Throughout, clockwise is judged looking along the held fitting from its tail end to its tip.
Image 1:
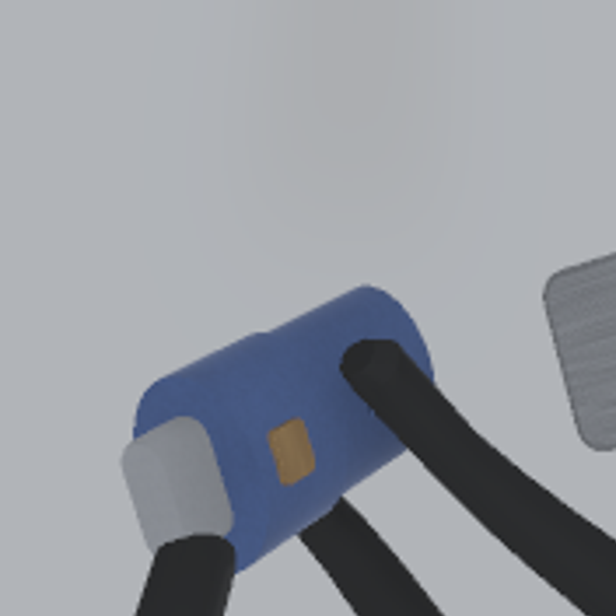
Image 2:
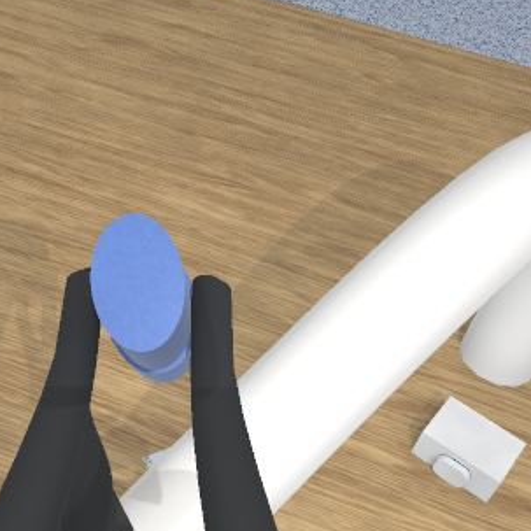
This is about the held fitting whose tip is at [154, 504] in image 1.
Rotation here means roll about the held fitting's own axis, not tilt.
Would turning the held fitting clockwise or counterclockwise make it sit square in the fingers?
Clockwise
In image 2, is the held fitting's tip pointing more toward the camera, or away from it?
Away
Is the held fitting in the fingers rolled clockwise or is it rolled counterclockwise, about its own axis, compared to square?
Counterclockwise
